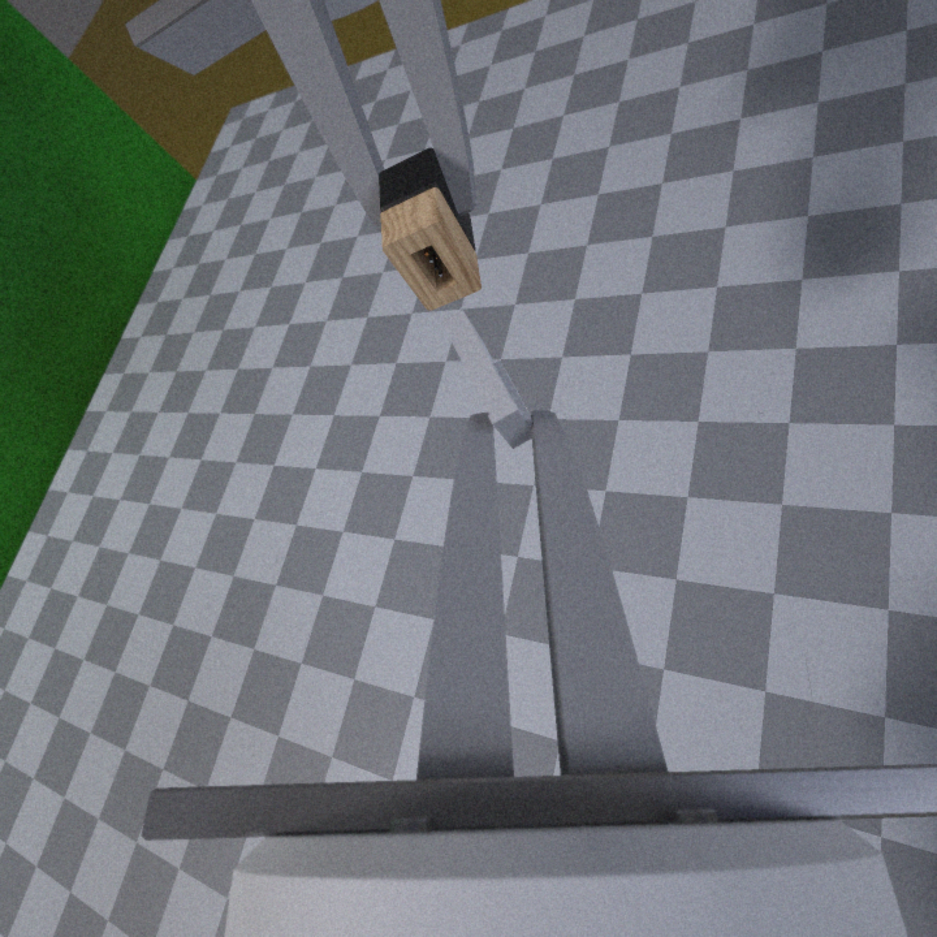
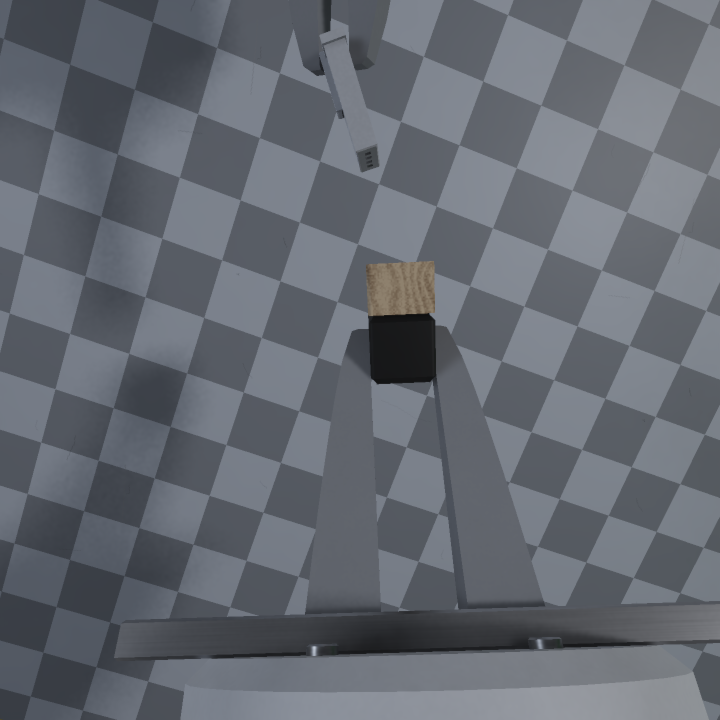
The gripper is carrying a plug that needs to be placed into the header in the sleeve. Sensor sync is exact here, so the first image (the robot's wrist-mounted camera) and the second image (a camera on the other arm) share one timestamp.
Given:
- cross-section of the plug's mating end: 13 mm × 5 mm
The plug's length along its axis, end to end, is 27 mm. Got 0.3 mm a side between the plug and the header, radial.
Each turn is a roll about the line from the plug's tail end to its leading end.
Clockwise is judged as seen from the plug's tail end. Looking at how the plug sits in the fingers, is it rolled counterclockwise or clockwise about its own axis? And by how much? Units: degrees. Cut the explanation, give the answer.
19 degrees counterclockwise

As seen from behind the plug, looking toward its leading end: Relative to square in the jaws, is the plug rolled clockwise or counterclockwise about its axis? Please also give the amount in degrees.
19 degrees counterclockwise

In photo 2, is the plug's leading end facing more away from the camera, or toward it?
toward

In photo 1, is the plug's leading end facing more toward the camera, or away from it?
away

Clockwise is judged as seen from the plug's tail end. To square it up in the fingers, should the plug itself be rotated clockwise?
yes
